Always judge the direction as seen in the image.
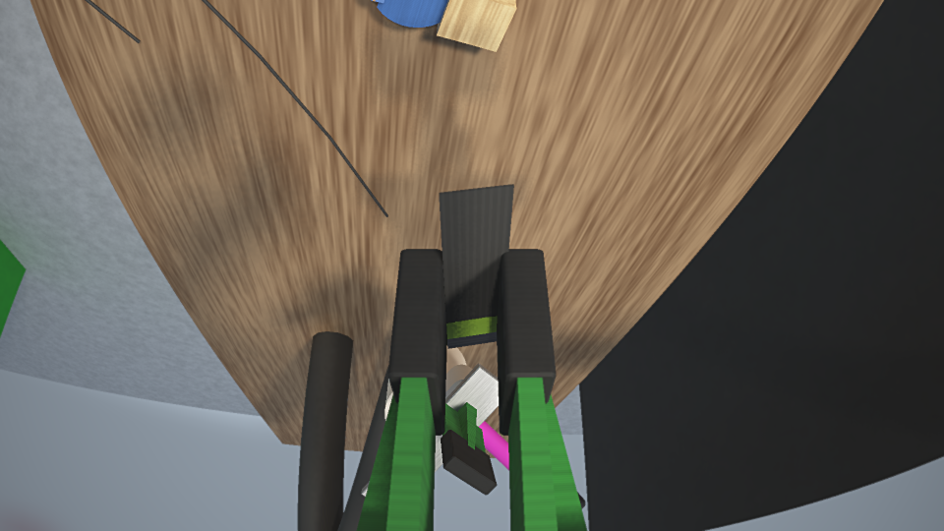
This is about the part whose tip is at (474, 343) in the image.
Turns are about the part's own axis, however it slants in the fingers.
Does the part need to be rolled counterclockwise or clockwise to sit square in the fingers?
Clockwise
